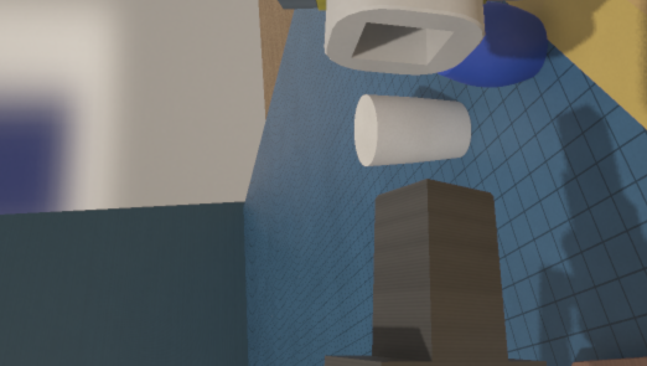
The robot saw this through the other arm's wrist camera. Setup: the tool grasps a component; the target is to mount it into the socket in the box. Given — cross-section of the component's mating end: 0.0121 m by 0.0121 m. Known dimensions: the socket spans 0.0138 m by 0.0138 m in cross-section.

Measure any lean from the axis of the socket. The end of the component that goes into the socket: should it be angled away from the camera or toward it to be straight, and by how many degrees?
Toward the camera, 6°
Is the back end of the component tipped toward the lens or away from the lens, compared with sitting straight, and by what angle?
Toward the lens, 6°
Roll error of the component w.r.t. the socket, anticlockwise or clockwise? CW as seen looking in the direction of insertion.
Clockwise
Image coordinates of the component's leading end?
[432, 193]
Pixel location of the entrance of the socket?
[399, 45]
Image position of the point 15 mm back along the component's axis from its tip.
[436, 307]
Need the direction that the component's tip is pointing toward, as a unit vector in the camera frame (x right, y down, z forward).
[0.03, -0.89, 0.46]
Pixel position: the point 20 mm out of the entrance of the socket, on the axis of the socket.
[400, 167]
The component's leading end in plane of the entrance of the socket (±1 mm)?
No
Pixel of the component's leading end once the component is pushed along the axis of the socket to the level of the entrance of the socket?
[428, 44]
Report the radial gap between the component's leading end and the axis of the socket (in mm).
5
